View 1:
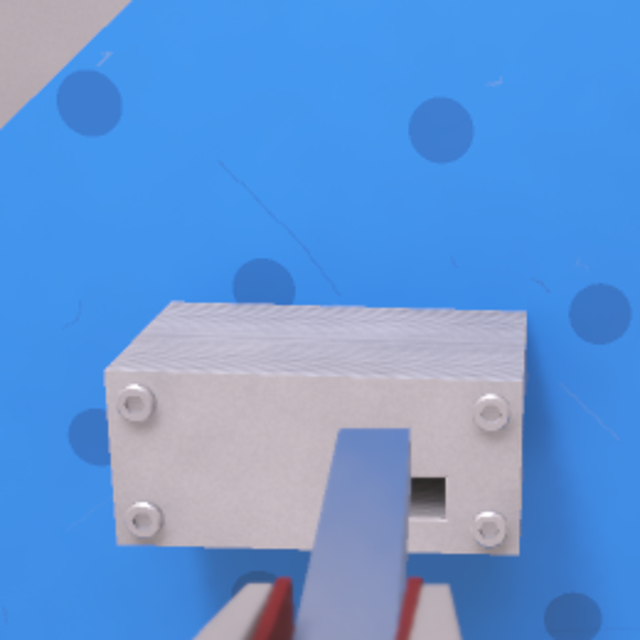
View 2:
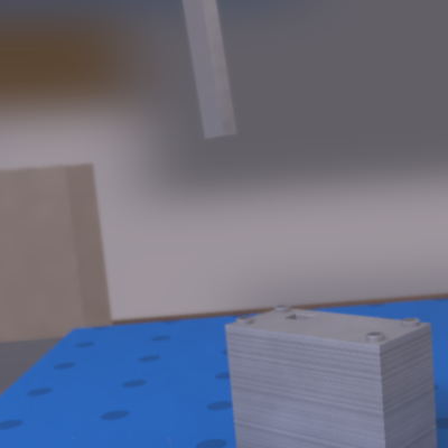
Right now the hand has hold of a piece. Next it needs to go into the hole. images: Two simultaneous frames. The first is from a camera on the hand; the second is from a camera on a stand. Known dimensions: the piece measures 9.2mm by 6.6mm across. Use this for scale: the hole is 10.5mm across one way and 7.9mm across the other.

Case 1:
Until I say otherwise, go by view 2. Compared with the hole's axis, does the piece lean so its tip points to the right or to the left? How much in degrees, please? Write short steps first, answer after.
Tip at (221, 136)
30 mm back along its center line: (206, 48)
If it were straight, that would be at (212, 48)
The difference has a component of 6.1 px to the left
At about 2.94 px/mm, that's 6.1 / 2.94 = 2.1 mm
Its tail end leans asin(2.1 / 30) = 4° that way, so its tip points to the right
So: right, 4°

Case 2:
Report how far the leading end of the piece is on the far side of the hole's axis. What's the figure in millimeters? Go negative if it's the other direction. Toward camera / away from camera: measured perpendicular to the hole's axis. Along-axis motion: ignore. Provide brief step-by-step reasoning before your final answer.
View 2: tip at (221, 136), hole at (298, 316)
View 1: tip at (375, 452), hole at (416, 498)
Let g be the gap along the axis, d the offset away from view 2's camera, and s the offset to the right in view 2
s ≈ -23.2 mm
In view 2 it looks 64.9 mm out along the axis: 0.98 g + 0.22 d + 0.01 s = 64.9
In view 1 it looks -6.6 mm across the axis (right is positive): 0.83 d - 0.56 s = -6.6
Solving: g = 71.8 mm, d = -23.6 mm
So: -23.6

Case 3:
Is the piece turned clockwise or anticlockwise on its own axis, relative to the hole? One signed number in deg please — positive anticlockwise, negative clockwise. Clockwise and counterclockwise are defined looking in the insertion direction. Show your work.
Across its tip, its midline runs from (211, 138) to (230, 135)
Matched to the hole, that would run from (212, 138) to (230, 135)
So it's rolled about 2° anticlockwise
So: 2

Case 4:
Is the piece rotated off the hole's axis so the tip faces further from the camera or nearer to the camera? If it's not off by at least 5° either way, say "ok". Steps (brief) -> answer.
If it were straight, the piece would be seen about 91° from end-on
It's seen about 92° from end-on
Its tail end leans 92 - 91 = 1° further from the camera, so its tip points nearer to the camera
So: ok

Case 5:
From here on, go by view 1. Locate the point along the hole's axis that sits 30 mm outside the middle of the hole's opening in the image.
(402, 562)

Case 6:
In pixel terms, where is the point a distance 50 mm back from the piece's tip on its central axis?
(356, 596)

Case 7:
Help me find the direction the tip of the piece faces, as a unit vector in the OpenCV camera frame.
[-0.06, -0.33, 0.94]

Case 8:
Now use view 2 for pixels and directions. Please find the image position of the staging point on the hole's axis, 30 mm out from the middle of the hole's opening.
(293, 242)

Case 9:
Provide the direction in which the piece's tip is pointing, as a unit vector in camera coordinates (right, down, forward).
[0.14, 0.98, 0.16]

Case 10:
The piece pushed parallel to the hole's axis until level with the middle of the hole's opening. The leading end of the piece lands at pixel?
(239, 336)

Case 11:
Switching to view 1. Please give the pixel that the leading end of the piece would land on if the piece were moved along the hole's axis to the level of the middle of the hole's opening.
(417, 319)

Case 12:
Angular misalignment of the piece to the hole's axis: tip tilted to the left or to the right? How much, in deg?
left, 3°

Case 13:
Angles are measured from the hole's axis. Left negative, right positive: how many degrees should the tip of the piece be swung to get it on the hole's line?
3°
